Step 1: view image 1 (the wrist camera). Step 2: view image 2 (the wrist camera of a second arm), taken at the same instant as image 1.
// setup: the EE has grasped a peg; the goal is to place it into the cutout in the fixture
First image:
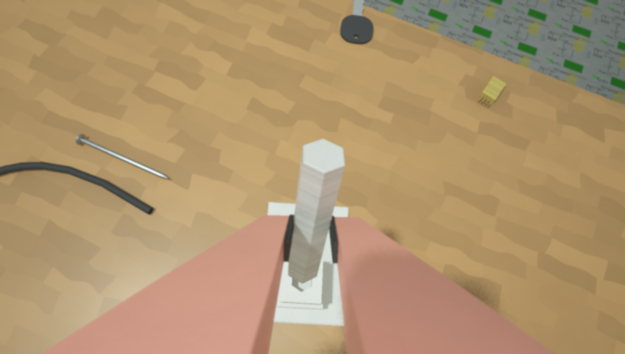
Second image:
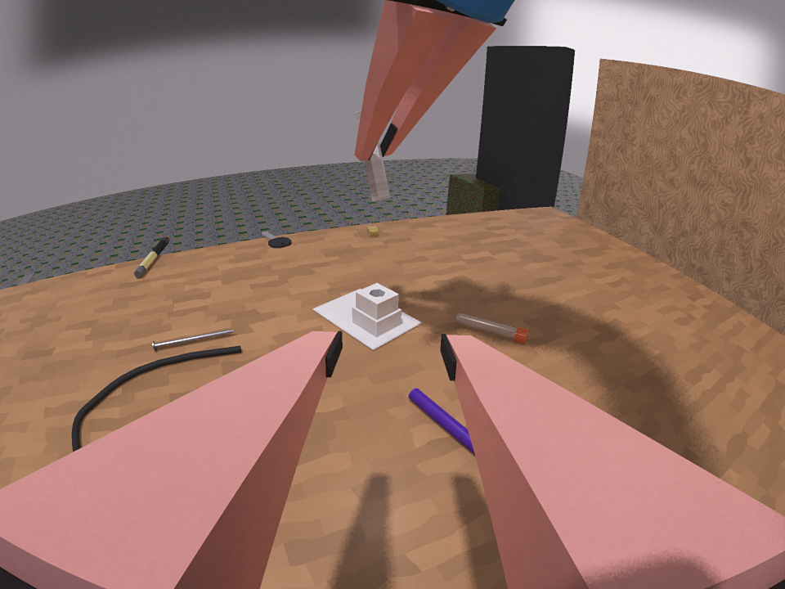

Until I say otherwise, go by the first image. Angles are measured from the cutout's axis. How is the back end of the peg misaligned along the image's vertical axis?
Tilted up

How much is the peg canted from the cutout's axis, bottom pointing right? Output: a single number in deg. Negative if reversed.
-3

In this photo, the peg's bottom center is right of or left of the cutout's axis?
left

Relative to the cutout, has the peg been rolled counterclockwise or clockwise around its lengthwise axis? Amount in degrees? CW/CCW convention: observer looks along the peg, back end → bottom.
2° counterclockwise

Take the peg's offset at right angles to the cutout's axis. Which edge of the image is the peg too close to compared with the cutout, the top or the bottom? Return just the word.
bottom

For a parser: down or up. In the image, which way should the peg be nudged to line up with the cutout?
up
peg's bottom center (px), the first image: (302, 268)
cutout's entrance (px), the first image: (302, 279)
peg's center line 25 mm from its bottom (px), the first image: (309, 232)
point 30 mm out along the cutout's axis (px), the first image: (304, 273)
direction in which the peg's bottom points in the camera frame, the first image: [-0.11, 0.66, 0.74]
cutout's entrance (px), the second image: (377, 293)
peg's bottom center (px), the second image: (381, 200)
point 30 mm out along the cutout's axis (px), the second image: (378, 256)
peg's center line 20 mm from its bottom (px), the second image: (375, 171)
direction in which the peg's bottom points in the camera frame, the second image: [0.19, 0.96, 0.22]
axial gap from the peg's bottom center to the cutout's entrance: 73.7 mm
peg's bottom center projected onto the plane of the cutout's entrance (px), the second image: (378, 295)
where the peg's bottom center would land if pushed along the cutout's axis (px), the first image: (297, 286)
